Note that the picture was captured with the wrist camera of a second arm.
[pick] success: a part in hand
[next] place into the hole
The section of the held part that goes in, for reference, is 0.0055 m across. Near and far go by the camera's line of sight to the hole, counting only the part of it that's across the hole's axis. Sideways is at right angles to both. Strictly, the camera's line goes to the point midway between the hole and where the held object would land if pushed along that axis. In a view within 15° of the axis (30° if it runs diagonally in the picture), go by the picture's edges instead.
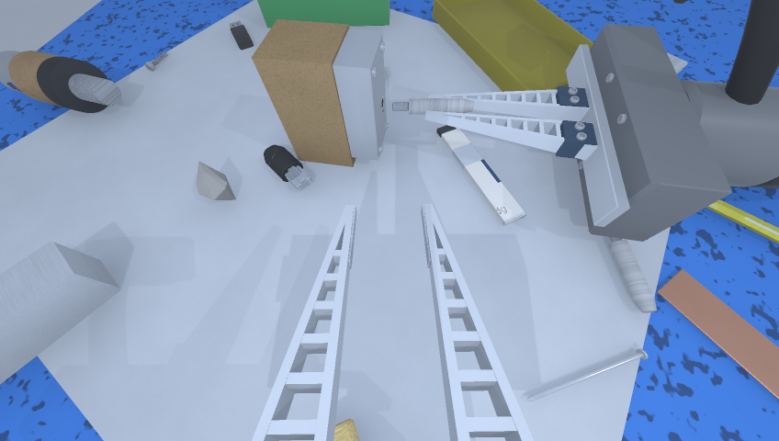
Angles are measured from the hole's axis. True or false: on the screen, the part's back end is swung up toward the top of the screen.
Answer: True

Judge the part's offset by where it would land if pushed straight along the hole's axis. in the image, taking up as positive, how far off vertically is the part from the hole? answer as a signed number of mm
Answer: -1.5 mm

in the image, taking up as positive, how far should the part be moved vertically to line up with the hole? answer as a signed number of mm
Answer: +1.5 mm
